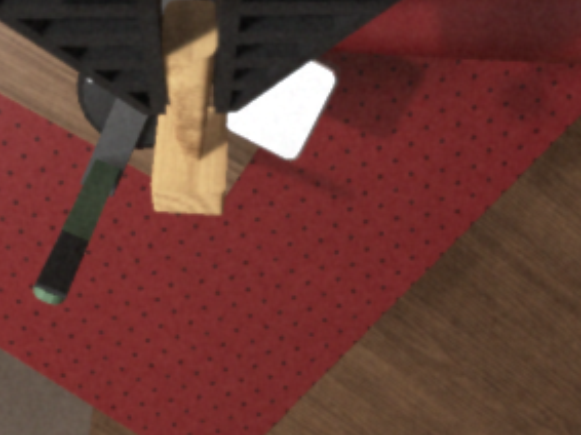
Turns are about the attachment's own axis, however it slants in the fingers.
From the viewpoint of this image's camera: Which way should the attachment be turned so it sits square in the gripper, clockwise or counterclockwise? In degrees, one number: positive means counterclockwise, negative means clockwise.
5

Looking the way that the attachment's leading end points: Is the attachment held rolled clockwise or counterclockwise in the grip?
clockwise
